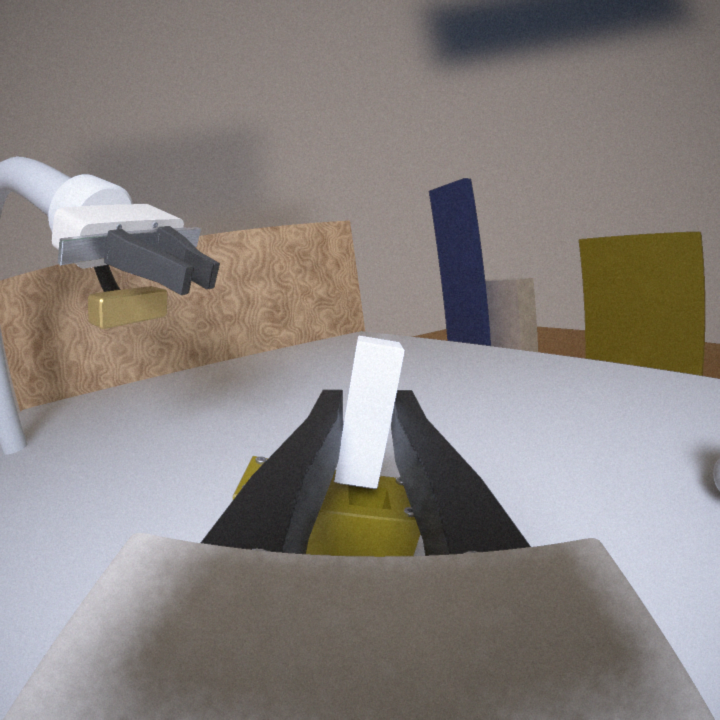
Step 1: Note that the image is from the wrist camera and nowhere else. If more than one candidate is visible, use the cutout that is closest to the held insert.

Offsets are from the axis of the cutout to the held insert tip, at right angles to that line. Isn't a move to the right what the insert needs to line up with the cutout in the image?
Yes
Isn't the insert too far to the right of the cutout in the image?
No
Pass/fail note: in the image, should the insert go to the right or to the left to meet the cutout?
To the right
